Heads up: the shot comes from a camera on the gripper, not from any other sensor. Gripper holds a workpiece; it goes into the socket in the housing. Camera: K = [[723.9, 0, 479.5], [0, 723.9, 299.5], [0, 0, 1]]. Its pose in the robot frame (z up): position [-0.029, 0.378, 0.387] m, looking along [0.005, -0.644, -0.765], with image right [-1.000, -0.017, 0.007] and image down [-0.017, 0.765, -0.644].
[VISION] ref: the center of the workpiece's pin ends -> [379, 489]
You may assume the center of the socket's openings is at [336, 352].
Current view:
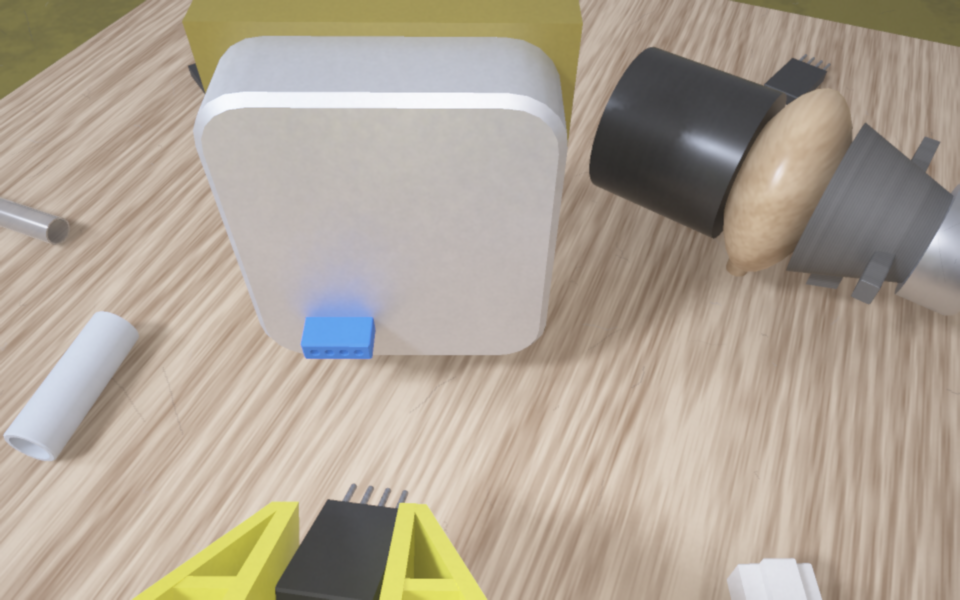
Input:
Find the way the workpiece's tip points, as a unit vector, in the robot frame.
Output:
[-0.11, -0.82, -0.56]
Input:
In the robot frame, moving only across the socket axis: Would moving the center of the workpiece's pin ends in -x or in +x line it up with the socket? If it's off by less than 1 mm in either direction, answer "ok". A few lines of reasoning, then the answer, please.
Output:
Move right ≈ -9.3 mm, along [-0.98, -0.02, -0.18]
Move away from the camera ≈ 6.2 mm, along [0.18, 0.00, -0.98]
x: -9.3 × -0.98 + 6.2 × 0.18 = 10.2 mm
=> +x
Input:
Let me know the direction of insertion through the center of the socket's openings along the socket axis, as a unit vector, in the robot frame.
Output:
[0.02, -1.00, 0.00]
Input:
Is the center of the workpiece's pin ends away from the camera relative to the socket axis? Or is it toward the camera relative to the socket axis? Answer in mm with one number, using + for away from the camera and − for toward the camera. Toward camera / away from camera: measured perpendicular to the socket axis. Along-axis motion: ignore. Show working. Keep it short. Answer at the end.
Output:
Tip at [379, 489], socket at [336, 352]
Gap along the axis ≈ 27.6 mm
Pushed straight in, it lands at [393, 337]
Its miss has a component of 21.3 px toward the camera
Scale that way ≈ 3.42 px/mm
Offset = 21.3 / 3.42 = 6.2 mm
=> -6.2
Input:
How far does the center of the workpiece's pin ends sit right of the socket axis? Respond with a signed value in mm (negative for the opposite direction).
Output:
9.3
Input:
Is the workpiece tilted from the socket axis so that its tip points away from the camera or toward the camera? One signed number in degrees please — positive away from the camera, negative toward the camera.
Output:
33
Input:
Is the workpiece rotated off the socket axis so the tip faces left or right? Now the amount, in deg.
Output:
right, 13°
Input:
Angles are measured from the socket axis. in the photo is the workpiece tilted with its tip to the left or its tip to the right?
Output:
right
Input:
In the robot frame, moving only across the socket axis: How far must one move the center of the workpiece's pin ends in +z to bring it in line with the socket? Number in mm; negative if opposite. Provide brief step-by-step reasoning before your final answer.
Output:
Move right ≈ -9.3 mm, along [-0.98, -0.02, -0.18]
Move away from the camera ≈ 6.2 mm, along [0.18, 0.00, -0.98]
z: -9.3 × -0.18 + 6.2 × -0.98 = -4.4 mm
=> -4.4
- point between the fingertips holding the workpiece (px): [349, 539]
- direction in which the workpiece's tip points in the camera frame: [0.12, -0.27, 0.96]
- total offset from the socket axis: 11.2 mm
